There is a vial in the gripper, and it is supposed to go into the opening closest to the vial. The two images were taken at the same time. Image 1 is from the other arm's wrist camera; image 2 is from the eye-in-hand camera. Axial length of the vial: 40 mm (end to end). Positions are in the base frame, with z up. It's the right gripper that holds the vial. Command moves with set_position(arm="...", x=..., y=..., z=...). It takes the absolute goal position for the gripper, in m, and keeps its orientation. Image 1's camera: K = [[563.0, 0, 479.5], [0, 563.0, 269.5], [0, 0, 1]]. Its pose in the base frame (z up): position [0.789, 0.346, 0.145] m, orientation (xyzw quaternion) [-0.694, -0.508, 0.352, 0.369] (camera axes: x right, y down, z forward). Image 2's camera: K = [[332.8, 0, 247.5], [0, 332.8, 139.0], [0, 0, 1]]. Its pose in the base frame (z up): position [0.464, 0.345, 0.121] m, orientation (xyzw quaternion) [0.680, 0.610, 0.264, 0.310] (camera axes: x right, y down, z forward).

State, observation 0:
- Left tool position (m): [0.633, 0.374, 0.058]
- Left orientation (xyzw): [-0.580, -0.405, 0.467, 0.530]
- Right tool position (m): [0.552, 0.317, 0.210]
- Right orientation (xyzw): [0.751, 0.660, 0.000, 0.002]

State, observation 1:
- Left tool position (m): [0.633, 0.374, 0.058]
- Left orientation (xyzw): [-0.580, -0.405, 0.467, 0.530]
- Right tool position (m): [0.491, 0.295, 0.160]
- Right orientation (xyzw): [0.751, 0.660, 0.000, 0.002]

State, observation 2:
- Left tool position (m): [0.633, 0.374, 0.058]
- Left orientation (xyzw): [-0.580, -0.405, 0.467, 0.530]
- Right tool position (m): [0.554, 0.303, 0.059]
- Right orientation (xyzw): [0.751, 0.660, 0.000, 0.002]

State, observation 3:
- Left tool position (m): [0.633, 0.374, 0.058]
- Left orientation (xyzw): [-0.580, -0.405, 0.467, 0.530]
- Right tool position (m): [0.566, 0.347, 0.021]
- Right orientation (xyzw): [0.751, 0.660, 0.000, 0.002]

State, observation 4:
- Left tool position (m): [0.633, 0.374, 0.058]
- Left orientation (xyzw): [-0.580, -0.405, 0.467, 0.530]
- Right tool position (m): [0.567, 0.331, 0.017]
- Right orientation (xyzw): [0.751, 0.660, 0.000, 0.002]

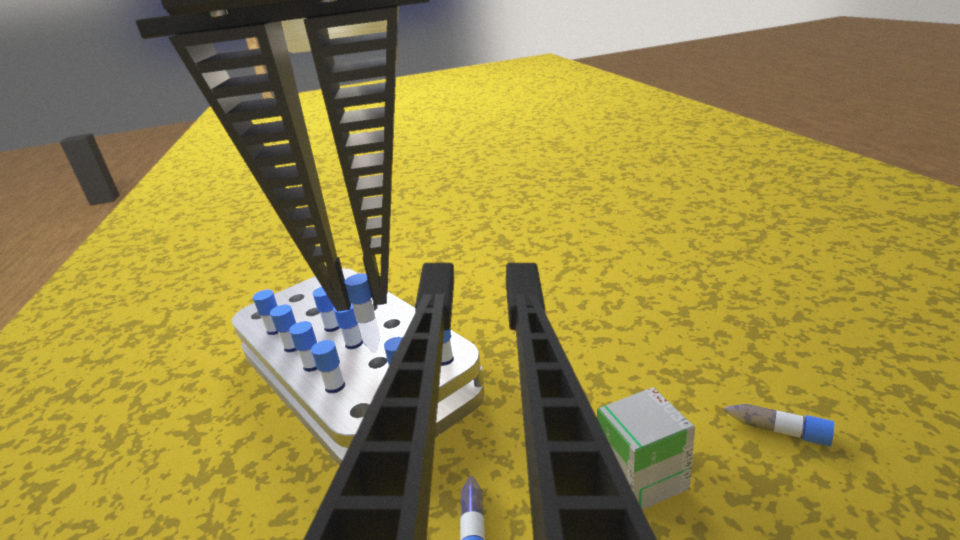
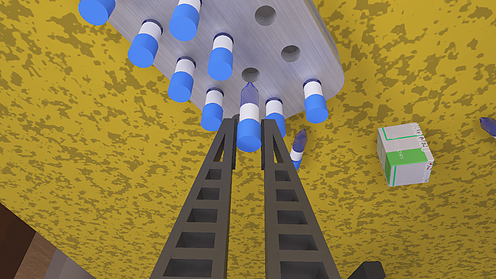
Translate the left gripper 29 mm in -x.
set_position(arm="left", x=0.604, y=0.374, z=0.058)

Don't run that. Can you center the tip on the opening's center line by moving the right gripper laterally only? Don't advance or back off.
set_position(arm="right", x=0.567, y=0.331, z=0.017)

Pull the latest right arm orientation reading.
[0.751, 0.660, 0.000, 0.002]
